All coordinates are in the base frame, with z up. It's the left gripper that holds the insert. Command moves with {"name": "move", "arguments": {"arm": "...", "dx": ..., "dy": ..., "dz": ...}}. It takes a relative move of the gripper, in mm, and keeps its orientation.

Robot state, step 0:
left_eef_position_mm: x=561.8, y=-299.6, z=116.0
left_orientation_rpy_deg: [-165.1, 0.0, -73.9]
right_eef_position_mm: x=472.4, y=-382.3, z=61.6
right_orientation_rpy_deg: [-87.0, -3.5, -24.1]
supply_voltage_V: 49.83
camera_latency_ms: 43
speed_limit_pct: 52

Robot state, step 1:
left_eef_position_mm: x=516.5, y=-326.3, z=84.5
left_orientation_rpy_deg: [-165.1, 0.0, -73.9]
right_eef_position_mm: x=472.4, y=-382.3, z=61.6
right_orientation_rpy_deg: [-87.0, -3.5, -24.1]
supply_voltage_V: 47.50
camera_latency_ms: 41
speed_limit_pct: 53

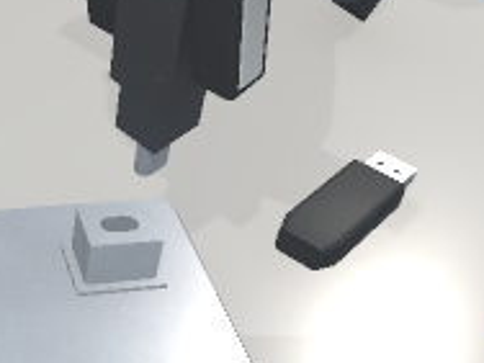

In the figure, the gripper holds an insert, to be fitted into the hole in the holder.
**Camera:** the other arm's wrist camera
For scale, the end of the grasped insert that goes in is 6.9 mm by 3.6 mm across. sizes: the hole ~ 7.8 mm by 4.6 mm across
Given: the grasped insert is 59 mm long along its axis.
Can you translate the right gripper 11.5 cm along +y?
{"name": "move", "arguments": {"arm": "right", "dx": 0.0, "dy": 115.0, "dz": 0.0}}
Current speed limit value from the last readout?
53%
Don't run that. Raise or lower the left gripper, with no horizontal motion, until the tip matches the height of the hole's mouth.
{"name": "move", "arguments": {"arm": "left", "dx": 0.0, "dy": 0.0, "dz": -24.9}}
